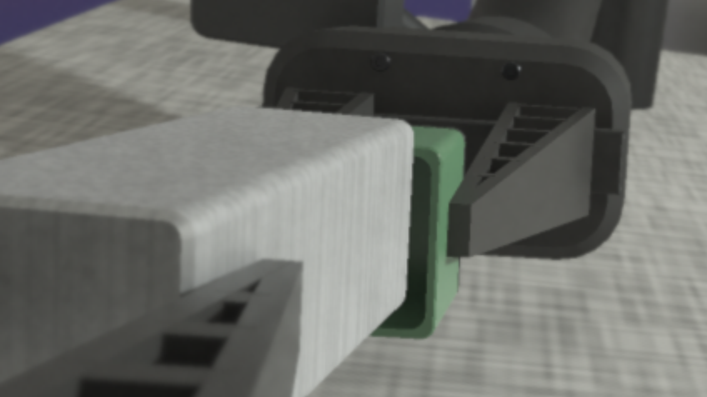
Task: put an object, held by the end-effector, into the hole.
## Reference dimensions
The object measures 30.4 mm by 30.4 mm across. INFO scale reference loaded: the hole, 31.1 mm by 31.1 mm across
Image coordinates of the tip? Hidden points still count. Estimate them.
(316, 207)
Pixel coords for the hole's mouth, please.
(339, 239)
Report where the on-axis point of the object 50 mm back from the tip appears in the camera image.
(180, 278)
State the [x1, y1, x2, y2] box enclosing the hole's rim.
[247, 145, 432, 330]
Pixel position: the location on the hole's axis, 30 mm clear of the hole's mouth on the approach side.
(290, 280)
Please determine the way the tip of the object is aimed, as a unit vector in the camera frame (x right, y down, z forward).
[0.03, -0.13, 0.99]
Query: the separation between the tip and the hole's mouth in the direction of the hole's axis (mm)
19 mm
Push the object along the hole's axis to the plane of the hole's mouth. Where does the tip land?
(344, 187)
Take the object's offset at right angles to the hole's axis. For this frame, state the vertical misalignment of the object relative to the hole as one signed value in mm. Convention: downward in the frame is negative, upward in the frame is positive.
+9 mm
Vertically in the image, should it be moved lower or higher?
Lower
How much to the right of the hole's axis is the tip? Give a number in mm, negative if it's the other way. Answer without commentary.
+1
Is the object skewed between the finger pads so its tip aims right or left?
right
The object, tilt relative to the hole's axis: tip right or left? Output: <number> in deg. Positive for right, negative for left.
+3.4
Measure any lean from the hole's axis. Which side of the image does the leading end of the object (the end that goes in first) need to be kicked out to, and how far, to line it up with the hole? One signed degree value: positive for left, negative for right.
3.4°
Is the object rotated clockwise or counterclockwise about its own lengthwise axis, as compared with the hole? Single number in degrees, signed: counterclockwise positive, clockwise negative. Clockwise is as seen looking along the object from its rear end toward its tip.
-0.6
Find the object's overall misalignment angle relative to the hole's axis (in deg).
3.5°
